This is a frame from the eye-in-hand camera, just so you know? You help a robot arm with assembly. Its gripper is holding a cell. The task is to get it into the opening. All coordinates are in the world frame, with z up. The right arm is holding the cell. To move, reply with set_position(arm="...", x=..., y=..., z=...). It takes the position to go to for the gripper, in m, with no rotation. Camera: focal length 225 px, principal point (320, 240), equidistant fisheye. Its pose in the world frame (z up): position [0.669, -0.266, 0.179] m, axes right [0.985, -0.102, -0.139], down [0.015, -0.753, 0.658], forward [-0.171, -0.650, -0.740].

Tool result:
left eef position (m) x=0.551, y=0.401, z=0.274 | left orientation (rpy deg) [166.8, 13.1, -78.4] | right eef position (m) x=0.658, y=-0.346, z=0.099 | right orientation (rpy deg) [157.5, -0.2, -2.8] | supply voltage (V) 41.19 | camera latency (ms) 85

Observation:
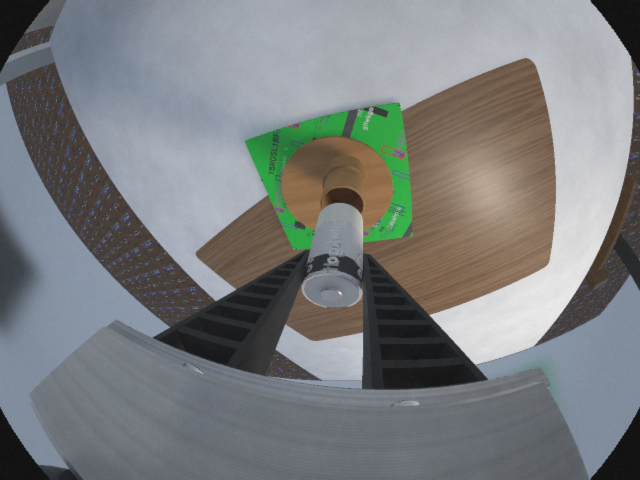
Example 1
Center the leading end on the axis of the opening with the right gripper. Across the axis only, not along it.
set_position(arm="right", x=0.658, y=-0.346, z=0.099)
